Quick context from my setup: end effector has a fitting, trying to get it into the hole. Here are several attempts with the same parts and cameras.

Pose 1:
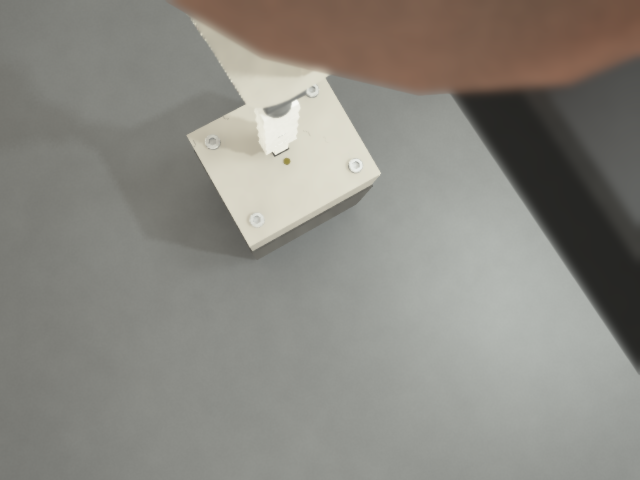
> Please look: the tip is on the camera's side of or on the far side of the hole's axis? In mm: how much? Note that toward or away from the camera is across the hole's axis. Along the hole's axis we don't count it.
0 mm
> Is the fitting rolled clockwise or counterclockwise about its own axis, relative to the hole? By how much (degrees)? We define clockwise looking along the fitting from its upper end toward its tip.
0.0 deg
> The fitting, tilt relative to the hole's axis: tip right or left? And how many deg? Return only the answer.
0.0 deg
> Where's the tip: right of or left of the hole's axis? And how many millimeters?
0 mm
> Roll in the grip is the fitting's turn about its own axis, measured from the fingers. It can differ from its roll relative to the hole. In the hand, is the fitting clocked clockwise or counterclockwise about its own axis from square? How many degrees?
Clockwise, 3.2 deg
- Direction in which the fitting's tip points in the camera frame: [-0.08, 0.10, 0.99]
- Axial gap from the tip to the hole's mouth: 0 mm

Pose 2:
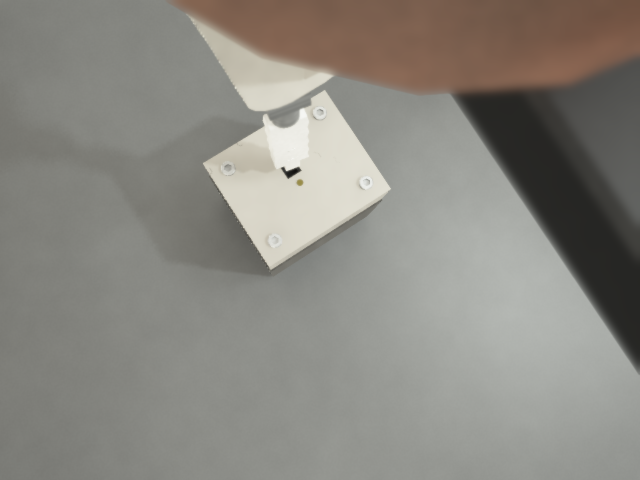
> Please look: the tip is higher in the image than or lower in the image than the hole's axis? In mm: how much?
0 mm
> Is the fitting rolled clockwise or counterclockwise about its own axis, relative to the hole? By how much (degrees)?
Clockwise, 10.6 deg
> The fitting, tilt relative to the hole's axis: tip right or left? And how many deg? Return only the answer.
Right, 2.6 deg
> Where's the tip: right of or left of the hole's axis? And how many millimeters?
0 mm
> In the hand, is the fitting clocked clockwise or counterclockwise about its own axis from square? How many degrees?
Clockwise, 10.6 deg
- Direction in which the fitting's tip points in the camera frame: [-0.02, 0.18, 0.98]
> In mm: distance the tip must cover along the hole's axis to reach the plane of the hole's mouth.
Can't tell exactly when looking along the axis: probably 0 to 9 mm. A side view would settle it.

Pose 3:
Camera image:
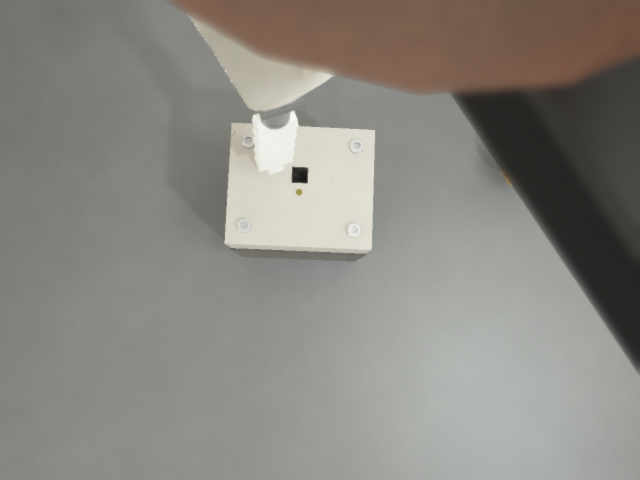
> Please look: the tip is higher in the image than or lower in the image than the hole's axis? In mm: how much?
Higher, 1 mm
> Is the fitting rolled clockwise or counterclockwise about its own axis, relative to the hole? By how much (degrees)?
Counterclockwise, 22.1 deg
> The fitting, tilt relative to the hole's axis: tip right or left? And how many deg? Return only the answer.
Left, 3.6 deg
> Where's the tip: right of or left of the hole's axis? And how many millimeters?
Left, 7 mm
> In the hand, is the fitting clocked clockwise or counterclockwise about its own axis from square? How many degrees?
Clockwise, 13.6 deg
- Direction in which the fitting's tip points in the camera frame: [-0.10, 0.20, 0.97]
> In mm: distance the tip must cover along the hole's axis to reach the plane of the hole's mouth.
Can't tell exactly when looking along the axis: probably 0 to 9 mm. A side view would settle it.

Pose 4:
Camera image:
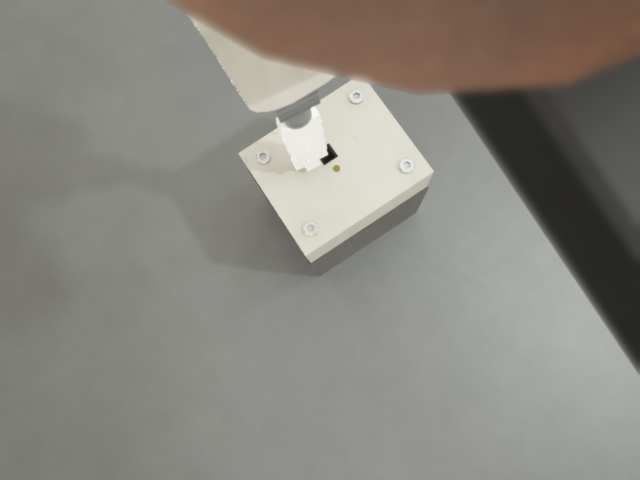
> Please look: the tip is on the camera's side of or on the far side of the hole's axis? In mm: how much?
Camera's side, 2 mm
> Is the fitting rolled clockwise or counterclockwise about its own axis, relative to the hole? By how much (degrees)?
Clockwise, 6.3 deg
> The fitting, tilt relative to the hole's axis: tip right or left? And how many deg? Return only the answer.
Right, 0.1 deg
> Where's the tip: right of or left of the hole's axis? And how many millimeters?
Left, 5 mm
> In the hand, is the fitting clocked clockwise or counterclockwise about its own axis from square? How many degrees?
Clockwise, 5.9 deg
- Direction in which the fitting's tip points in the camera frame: [0.08, 0.17, 0.98]
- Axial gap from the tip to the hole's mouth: 1 mm

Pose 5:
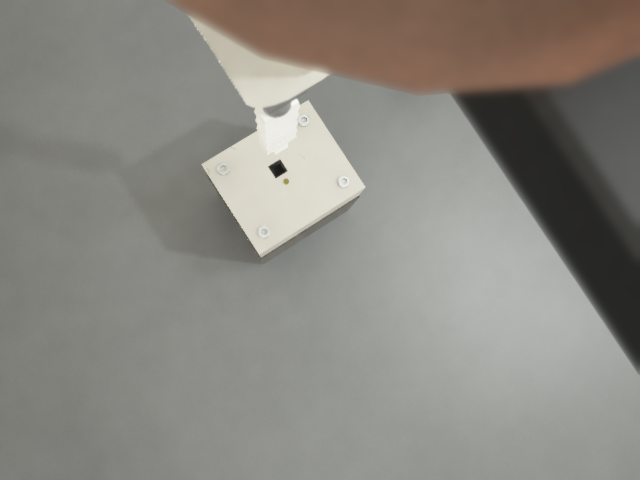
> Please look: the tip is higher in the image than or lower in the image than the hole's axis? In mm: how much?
0 mm
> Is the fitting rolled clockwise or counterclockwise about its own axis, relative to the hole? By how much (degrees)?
0.0 deg
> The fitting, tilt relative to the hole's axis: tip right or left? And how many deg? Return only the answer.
0.0 deg
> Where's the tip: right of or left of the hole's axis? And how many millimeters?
0 mm
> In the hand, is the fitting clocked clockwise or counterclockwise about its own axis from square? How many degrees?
0.0 deg
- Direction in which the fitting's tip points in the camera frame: [-0.08, 0.10, 0.99]
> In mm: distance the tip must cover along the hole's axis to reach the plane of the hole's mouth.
Can't tell exactly when looking along the axis: probably 13 to 31 mm. A side view would settle it.

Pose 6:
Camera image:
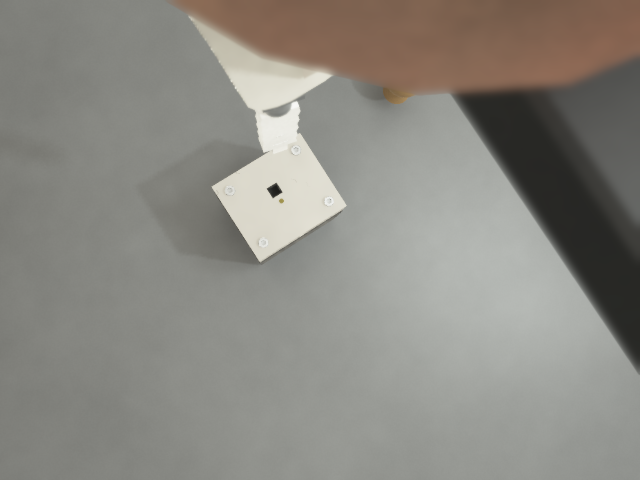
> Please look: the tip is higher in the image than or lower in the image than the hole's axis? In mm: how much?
Higher, 2 mm
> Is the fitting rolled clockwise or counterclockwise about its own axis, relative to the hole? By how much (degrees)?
Clockwise, 11.9 deg
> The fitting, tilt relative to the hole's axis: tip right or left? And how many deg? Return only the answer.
Right, 1.0 deg
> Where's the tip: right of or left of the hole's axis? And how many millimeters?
0 mm
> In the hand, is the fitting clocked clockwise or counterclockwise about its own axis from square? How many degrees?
Clockwise, 11.9 deg
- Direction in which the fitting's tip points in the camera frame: [-0.08, 0.10, 0.99]
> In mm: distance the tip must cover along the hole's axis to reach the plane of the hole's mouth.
Can't tell exactly when looking along the axis: probably 47 to 69 mm. A side view would settle it.

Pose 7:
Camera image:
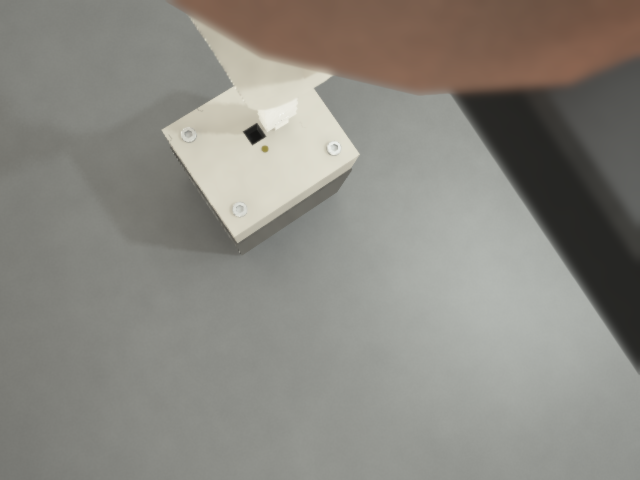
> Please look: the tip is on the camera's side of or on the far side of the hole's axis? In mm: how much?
Far side, 4 mm
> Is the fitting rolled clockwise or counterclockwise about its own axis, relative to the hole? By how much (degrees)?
Clockwise, 1.6 deg
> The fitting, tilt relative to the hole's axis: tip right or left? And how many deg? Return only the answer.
Right, 2.0 deg
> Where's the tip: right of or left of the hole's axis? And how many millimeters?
Right, 7 mm
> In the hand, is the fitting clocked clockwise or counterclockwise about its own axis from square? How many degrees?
Clockwise, 0.3 deg
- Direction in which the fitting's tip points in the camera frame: [-0.07, -0.02, 1.00]
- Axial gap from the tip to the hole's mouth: 1 mm

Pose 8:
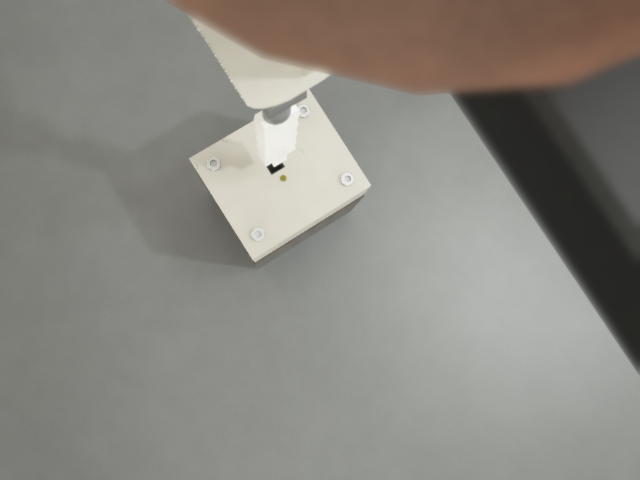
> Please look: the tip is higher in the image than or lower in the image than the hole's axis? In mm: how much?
Lower, 1 mm
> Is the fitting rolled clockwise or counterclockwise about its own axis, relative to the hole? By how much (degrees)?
Counterclockwise, 0.5 deg
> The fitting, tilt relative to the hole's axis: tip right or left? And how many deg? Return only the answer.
Left, 0.4 deg
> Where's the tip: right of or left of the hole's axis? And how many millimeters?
Right, 1 mm
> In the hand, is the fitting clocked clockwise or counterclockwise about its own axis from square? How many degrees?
Clockwise, 0.1 deg
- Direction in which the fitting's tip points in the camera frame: [-0.09, 0.16, 0.98]
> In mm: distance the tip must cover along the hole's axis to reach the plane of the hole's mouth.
Can't tell exactly when looking along the axis: probably 0 to 14 mm. A side view would settle it.
